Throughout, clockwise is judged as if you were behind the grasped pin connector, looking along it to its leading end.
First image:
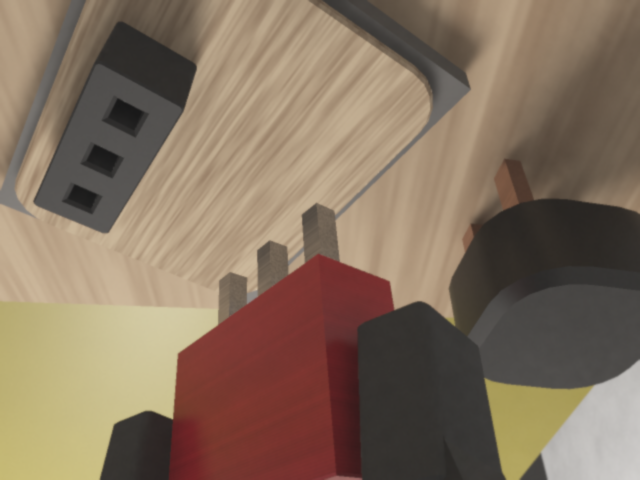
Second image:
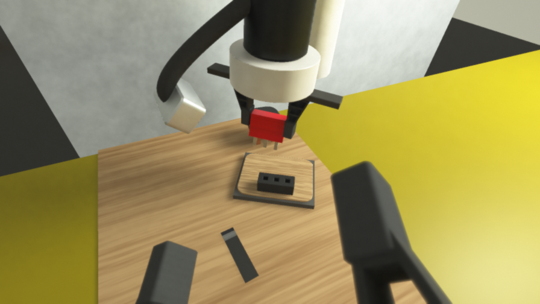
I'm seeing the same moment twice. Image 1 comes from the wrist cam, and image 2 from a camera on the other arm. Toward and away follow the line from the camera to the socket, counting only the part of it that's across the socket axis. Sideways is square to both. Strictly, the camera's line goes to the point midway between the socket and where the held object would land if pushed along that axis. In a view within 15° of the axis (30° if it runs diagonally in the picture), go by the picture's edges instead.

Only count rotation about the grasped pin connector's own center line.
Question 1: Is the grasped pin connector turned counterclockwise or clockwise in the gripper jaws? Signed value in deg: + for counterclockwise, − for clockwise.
11
